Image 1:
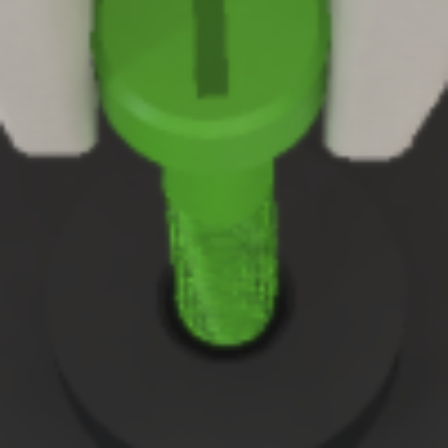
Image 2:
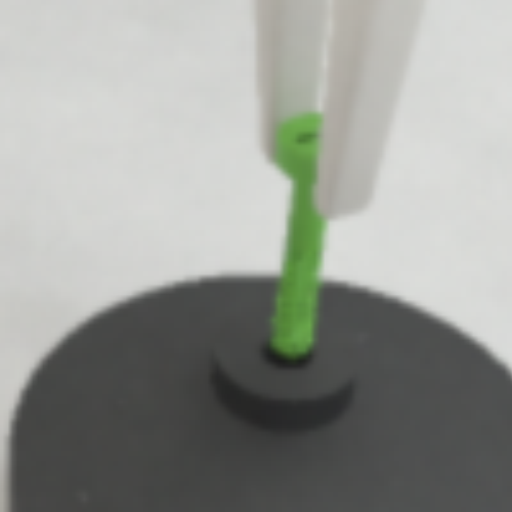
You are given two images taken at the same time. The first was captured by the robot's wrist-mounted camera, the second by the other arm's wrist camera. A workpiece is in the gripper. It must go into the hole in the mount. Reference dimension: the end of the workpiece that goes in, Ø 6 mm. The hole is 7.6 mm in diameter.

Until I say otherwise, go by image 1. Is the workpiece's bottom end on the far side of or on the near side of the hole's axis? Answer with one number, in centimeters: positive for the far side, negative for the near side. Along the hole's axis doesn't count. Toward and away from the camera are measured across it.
-0.07
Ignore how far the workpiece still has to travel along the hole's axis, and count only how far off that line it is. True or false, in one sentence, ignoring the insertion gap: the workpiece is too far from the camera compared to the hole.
False, it is not too far from the camera.
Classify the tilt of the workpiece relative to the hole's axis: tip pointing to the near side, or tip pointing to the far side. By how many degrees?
0 deg
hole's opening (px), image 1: [225, 297]
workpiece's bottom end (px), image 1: [226, 301]
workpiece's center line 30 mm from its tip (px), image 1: [214, 96]
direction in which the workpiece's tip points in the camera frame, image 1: [0.03, 0.30, 0.95]
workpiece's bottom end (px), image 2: [291, 343]
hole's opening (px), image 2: [287, 350]
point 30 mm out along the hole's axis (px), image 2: [307, 192]
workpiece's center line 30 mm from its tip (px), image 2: [312, 183]
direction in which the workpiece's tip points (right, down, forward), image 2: [-0.04, 0.76, 0.65]
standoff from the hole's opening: 0.12 cm
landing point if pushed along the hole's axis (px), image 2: [290, 349]
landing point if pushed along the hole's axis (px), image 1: [227, 308]
